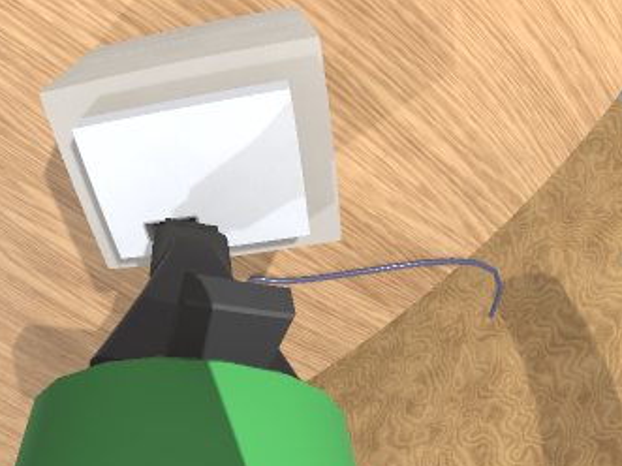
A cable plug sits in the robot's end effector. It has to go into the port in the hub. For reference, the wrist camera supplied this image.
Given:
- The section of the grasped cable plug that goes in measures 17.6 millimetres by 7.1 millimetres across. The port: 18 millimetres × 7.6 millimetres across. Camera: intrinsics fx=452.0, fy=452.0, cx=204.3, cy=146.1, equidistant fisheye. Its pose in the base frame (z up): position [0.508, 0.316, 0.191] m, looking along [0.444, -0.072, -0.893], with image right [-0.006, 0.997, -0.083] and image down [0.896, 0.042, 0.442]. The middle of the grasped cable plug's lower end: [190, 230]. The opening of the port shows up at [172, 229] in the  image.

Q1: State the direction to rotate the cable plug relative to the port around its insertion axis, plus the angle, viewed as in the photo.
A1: counterclockwise, 25°

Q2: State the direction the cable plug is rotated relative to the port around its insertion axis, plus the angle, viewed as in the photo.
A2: clockwise, 25°

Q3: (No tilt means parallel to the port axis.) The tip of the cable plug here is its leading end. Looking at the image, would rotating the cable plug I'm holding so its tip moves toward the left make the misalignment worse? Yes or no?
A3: Yes

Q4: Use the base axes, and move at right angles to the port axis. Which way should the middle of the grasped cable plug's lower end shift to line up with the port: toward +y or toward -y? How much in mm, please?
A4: -y, 6.2 mm

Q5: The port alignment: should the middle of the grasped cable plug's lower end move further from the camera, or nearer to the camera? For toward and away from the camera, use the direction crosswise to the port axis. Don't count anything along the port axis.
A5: further

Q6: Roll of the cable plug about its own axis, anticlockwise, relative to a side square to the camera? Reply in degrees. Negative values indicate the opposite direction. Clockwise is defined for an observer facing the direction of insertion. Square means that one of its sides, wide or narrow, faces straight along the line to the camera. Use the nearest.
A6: -12

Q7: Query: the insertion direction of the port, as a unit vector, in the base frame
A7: [0.00, 0.00, -1.00]

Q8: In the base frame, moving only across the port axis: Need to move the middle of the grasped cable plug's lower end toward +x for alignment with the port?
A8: yes

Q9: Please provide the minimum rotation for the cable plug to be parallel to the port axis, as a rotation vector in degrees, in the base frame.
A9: [7, 2, 0]

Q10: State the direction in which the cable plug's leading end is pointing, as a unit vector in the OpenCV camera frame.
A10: [-0.03, -0.41, 0.91]

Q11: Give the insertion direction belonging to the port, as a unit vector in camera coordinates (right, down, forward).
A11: [0.08, -0.44, 0.89]

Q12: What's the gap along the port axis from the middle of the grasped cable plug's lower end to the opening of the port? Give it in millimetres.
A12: 1.3 mm

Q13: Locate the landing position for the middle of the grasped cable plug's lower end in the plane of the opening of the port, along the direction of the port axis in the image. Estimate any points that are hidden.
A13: [190, 228]

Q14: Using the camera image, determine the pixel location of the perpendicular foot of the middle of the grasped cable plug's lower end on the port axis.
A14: [172, 232]

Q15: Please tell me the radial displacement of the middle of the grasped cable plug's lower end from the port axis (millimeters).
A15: 6.3 mm
